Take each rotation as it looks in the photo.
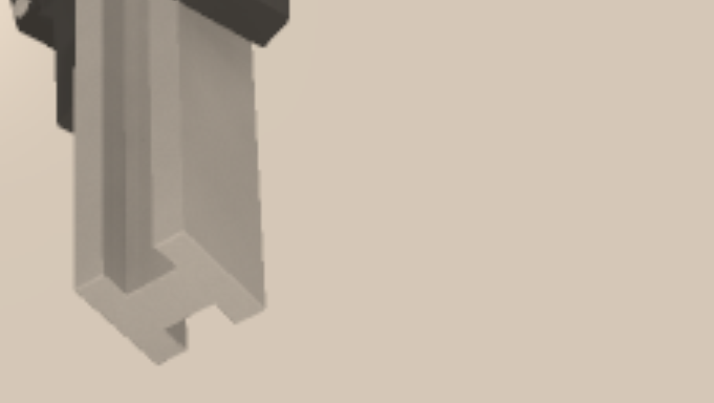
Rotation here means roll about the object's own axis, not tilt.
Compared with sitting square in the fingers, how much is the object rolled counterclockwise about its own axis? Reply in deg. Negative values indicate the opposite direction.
-18.5
